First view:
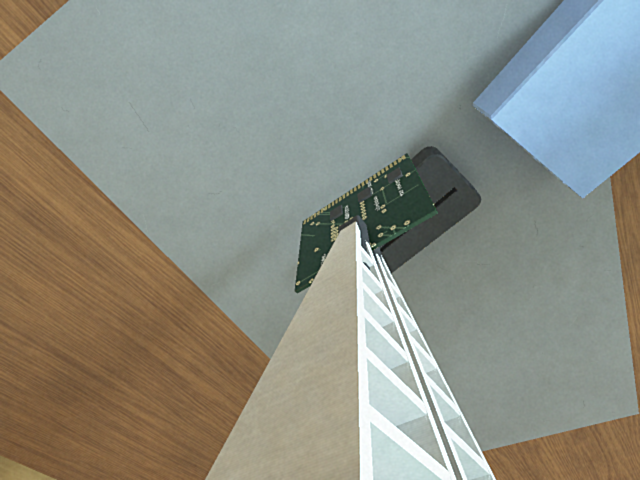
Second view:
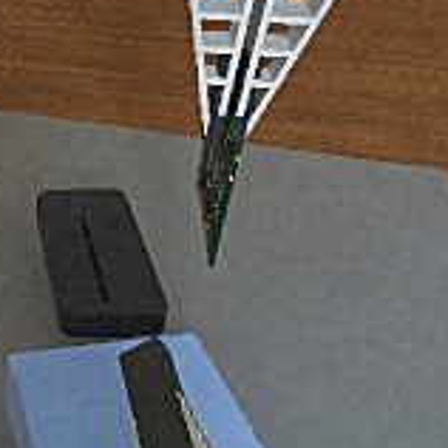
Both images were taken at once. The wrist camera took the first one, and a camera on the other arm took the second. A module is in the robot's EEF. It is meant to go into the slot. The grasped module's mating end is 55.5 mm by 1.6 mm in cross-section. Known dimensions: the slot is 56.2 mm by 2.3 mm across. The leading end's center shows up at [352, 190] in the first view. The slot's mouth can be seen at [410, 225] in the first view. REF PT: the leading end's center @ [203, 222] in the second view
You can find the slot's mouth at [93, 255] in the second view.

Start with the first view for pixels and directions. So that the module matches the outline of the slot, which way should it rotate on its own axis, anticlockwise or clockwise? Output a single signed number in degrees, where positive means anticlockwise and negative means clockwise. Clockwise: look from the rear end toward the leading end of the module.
11

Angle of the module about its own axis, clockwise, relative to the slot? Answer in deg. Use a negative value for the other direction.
11

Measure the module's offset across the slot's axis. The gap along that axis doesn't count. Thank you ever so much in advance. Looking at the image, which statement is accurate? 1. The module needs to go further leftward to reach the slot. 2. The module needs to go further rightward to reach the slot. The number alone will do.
2

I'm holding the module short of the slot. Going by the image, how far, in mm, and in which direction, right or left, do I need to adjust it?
22.1 mm, right

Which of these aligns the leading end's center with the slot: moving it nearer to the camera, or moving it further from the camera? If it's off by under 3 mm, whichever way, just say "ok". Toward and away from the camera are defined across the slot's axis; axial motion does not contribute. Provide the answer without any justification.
further

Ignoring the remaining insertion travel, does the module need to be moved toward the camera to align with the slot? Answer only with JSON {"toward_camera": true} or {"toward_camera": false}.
{"toward_camera": false}

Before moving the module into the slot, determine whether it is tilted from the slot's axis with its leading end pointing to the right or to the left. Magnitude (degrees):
0°
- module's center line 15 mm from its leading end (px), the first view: [354, 206]
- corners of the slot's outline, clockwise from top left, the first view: [370, 256], [454, 188], [456, 190], [373, 259]
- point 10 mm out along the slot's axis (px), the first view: [414, 236]
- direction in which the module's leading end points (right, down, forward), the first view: [0.00, -0.56, 0.83]
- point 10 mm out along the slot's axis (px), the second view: [95, 235]
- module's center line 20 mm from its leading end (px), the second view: [213, 178]
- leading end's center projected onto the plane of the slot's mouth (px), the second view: [197, 251]
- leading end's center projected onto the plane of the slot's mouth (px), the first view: [350, 177]

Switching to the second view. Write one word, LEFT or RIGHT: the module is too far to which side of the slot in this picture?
RIGHT
